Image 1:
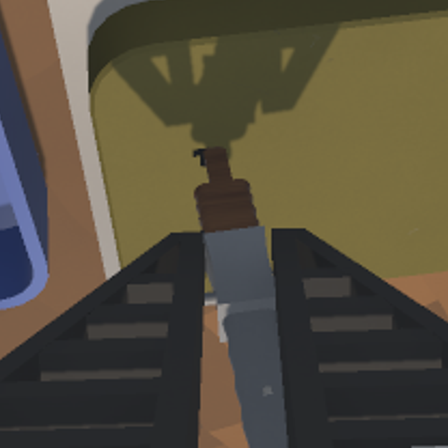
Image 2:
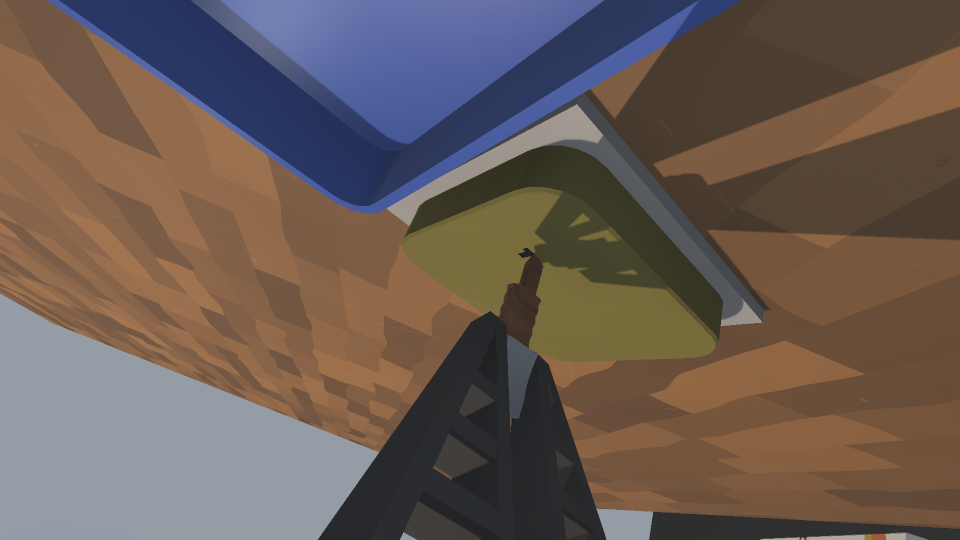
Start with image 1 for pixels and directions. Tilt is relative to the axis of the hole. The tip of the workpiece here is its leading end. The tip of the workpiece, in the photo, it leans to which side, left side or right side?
left

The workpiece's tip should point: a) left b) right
b

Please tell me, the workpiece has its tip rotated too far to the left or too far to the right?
Too far to the left.

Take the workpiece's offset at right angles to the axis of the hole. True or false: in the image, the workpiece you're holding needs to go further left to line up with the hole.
True

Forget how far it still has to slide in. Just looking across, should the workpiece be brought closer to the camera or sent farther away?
farther away

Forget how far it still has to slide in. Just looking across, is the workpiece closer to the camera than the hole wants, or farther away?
closer
